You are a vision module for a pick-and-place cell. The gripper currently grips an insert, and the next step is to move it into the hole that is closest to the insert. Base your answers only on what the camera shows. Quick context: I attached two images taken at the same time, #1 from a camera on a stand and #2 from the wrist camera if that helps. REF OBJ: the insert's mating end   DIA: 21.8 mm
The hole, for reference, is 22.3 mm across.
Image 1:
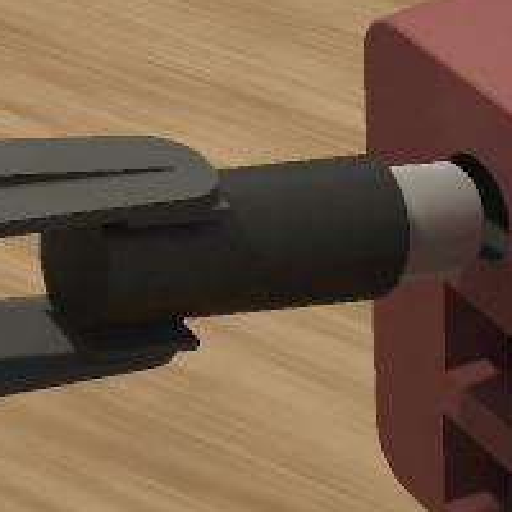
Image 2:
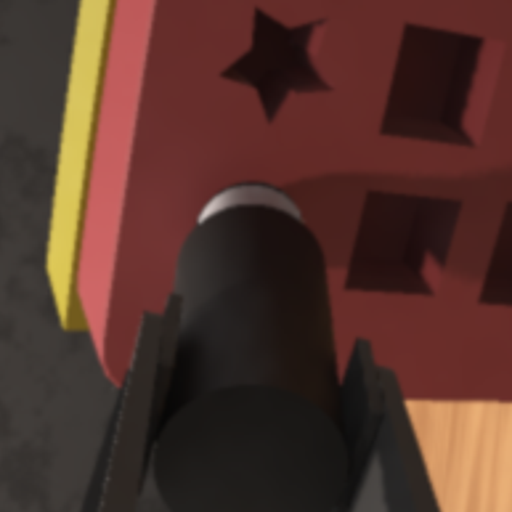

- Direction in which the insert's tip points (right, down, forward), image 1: [0.84, -0.13, 0.53]
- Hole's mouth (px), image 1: [476, 207]
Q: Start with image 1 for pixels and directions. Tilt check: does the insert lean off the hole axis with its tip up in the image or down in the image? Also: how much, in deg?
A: Down, 13 degrees
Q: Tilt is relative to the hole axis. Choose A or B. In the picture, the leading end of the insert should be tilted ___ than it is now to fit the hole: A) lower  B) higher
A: B
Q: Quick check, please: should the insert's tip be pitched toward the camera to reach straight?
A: Yes
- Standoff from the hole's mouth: 7.7 mm
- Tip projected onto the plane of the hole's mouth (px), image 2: [240, 220]
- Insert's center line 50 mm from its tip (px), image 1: [232, 241]
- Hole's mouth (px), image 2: [247, 232]
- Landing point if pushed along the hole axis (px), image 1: [484, 204]
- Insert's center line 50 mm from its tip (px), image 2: [250, 350]
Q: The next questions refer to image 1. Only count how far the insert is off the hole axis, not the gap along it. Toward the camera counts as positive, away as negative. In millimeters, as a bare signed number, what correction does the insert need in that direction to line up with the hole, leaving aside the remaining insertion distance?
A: -3.3
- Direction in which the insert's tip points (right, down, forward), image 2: [0.00, -0.51, 0.86]
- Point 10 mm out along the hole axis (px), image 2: [261, 251]
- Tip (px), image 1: [451, 218]
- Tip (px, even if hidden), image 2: [251, 234]
